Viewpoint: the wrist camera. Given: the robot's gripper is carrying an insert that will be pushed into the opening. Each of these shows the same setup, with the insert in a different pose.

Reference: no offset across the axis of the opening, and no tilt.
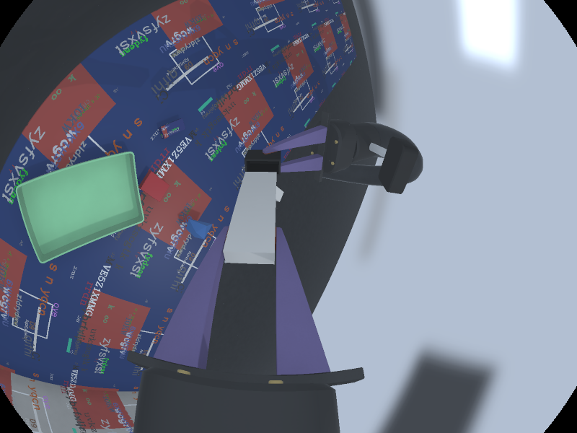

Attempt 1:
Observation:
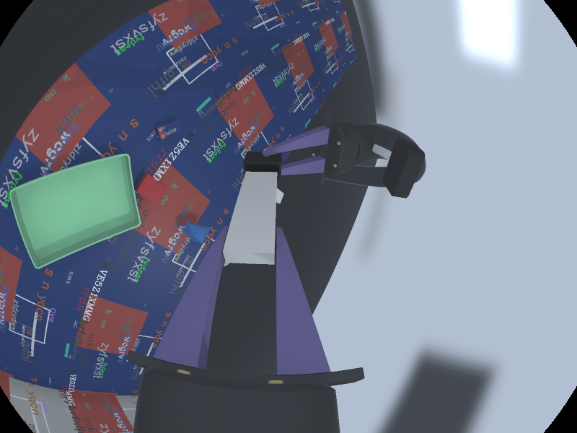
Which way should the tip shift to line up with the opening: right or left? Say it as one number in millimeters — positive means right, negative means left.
-0.3
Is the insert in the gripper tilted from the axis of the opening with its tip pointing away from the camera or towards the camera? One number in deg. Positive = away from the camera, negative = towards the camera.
0
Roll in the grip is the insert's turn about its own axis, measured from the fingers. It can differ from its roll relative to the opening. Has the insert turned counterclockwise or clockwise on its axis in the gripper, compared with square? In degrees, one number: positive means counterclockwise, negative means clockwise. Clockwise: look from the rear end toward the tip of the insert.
0
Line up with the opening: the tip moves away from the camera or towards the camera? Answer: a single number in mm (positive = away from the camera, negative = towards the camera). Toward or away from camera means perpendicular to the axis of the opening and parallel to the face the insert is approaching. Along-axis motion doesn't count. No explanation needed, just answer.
-1.9
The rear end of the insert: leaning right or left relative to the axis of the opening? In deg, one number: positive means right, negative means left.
0
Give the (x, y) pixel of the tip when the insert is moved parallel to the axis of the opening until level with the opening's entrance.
[262, 172]
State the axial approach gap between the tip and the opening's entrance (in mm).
10.8 mm

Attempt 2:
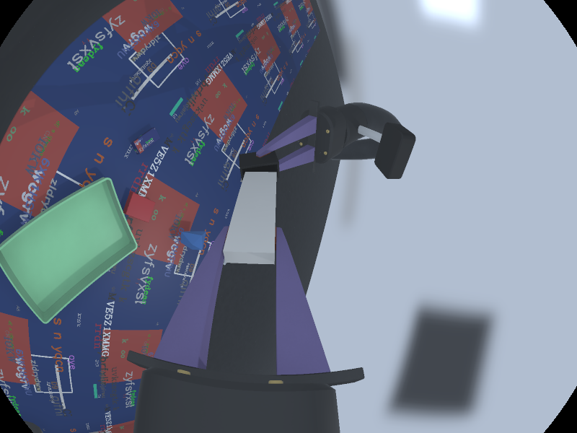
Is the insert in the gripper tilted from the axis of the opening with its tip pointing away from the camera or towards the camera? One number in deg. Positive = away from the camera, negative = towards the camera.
+7
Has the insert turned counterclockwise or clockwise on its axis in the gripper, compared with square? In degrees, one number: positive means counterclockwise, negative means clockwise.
0
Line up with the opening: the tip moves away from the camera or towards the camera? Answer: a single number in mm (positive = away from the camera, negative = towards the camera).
-2.3
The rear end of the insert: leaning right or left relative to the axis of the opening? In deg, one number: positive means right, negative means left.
-10
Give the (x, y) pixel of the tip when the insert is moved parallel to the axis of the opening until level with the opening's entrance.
[260, 174]
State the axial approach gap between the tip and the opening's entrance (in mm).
3.8 mm

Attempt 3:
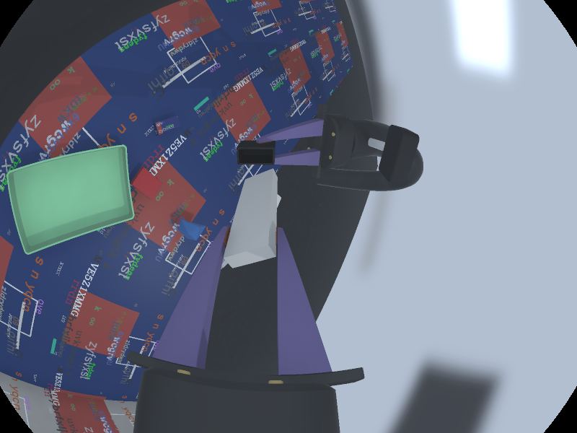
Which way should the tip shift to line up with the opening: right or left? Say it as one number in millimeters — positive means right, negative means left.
-11.8
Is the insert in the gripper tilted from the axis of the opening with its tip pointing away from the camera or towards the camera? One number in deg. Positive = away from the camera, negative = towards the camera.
-3
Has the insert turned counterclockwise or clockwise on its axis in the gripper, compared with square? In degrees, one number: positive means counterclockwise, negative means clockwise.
+24
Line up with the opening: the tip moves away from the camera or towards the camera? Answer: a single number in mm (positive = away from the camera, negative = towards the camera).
-17.3
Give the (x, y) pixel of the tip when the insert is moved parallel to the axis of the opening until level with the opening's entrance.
[262, 172]
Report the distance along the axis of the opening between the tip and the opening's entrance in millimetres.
Hard to tell at this size: roughly 6 to 31 mm. A closer look would help.

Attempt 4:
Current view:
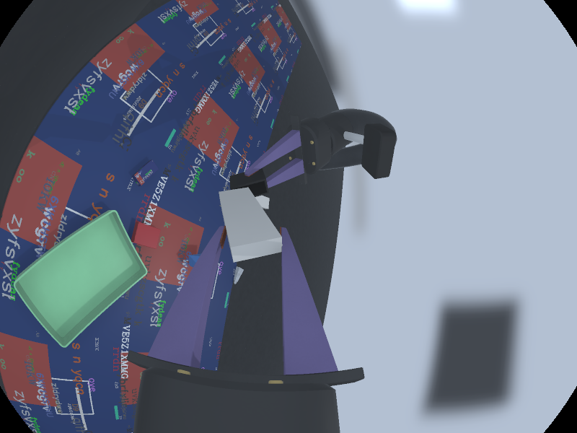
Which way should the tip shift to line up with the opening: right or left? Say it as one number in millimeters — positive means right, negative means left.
+18.2
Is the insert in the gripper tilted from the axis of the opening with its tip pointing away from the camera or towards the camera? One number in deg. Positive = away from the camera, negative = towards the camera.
+12
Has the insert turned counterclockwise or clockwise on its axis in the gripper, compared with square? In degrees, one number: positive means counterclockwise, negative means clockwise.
+4
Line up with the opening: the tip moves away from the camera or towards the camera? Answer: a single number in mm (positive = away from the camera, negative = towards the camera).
+3.5
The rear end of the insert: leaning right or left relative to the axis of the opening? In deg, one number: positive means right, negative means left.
+7
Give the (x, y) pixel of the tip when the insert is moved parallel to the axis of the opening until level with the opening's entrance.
[233, 190]
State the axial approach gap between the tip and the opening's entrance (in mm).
8.1 mm

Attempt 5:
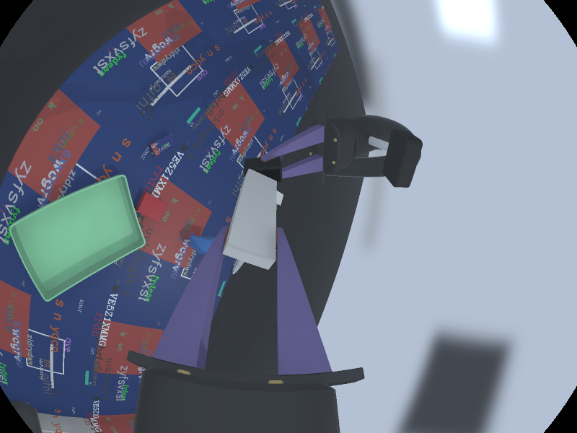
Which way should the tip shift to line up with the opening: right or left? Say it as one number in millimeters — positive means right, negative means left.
+2.8
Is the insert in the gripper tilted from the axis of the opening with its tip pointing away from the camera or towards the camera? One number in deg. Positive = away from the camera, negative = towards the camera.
+2
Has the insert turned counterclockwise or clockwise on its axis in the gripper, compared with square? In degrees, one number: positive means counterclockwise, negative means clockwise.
-26
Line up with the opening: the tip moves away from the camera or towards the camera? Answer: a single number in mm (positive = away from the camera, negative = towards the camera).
-0.2
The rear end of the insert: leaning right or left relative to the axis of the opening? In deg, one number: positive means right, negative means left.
-4
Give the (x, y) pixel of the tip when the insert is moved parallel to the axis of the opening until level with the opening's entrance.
[260, 176]
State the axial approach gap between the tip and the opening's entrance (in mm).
5.6 mm

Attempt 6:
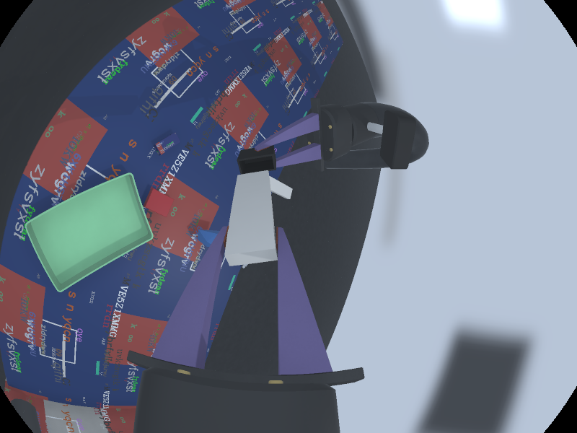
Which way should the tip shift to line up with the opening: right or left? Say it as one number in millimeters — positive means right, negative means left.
+0.7
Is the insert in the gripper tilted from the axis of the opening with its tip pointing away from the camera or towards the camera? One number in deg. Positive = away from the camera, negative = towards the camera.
+1
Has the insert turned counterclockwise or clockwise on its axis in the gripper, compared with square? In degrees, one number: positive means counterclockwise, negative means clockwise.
+8
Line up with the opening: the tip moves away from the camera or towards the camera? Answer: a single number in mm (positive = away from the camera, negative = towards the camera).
-6.3
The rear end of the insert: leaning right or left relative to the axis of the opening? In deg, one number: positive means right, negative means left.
+3
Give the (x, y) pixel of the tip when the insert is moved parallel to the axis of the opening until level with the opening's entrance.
[255, 169]
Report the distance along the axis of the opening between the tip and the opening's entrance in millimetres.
Hard to tell at this size: roughly 9 to 34 mm. A closer look would help.

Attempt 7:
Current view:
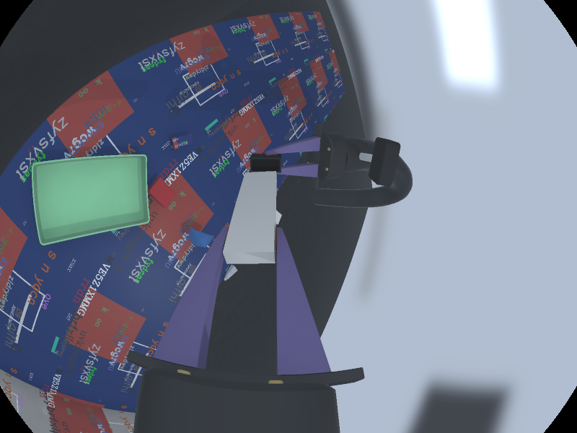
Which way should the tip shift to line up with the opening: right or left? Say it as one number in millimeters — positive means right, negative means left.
+2.3
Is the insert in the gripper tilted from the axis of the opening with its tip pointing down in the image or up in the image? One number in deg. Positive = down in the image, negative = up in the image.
-12
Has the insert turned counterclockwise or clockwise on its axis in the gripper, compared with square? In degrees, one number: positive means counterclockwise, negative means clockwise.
+4
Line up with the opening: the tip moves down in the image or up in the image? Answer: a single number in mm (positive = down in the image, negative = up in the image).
+0.2
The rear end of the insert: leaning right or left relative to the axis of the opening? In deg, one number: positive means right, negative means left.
-2
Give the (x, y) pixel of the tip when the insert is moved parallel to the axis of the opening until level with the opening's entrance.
[263, 165]
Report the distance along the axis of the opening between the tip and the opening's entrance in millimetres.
Hard to tell from nearly end-on: roughly 45 to 73 mm. A side view would help.
